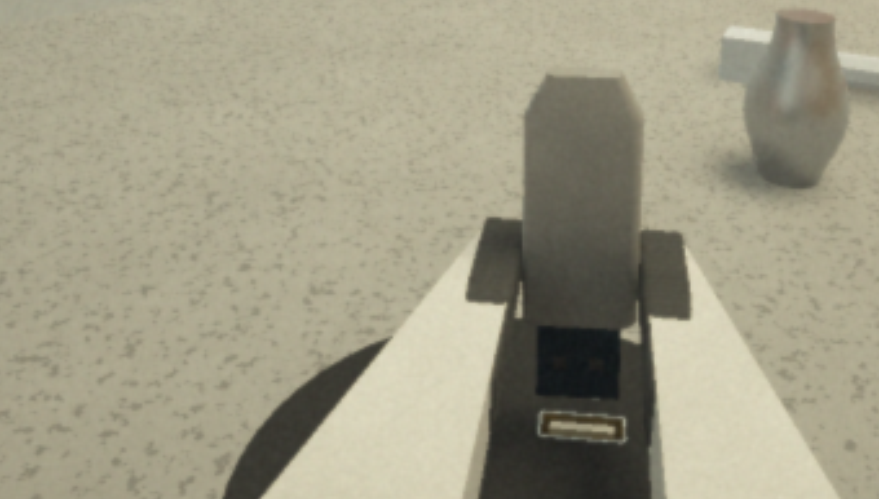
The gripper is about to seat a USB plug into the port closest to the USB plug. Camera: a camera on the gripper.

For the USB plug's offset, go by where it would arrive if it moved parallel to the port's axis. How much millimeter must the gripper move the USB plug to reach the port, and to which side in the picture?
1.0 mm to the right
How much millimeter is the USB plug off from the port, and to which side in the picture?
1.0 mm to the left
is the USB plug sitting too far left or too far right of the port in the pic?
too far left
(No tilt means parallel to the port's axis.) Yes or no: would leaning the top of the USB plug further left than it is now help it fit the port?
no
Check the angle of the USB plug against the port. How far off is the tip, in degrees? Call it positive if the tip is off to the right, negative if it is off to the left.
+2°
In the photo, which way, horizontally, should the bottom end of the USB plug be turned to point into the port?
Left
